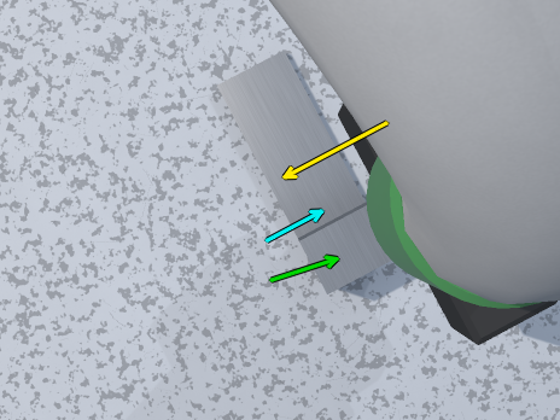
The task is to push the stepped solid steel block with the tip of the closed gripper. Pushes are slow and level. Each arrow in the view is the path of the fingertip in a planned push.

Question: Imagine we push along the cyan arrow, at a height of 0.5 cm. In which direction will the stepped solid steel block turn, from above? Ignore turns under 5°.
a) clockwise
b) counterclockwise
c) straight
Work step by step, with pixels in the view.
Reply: The push goes from (267, 240) to (321, 211).
In the view, it goes mostly right.
The center of mass is at (327, 209).
The push's line passes through the center of mass.
Pushing right, through the center of mass, slides it with almost no turn.
Answer: c
